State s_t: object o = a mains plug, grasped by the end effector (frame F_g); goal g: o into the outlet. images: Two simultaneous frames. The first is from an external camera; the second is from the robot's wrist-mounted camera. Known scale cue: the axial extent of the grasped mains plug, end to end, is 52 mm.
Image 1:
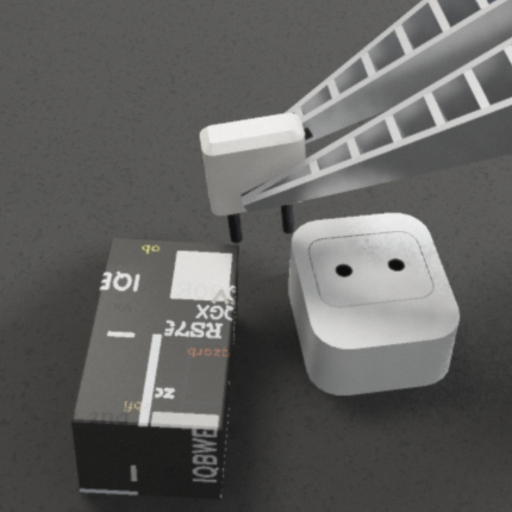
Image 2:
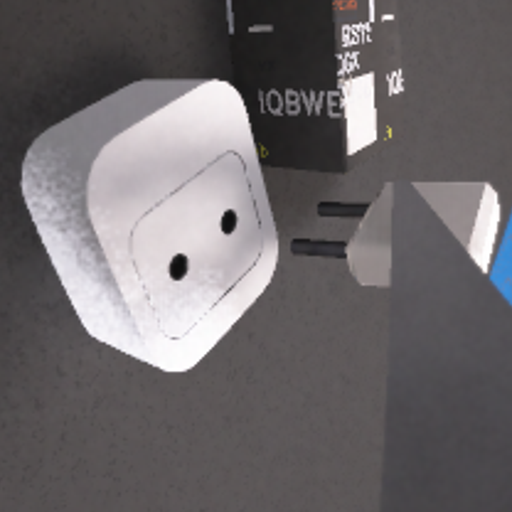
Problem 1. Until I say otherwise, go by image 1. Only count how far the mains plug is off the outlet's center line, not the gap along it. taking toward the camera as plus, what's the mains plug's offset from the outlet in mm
-8.1 mm

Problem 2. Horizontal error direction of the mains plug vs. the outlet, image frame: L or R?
L

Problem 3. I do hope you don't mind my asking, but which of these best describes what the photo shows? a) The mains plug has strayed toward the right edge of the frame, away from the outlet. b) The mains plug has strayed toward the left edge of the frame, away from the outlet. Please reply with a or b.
b

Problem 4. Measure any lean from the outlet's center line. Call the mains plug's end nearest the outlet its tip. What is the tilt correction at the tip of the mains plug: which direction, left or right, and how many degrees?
Left, 6°

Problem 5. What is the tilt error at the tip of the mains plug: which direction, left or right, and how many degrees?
Right, 6°

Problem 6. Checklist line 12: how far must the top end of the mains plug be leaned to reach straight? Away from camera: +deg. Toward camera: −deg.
3°
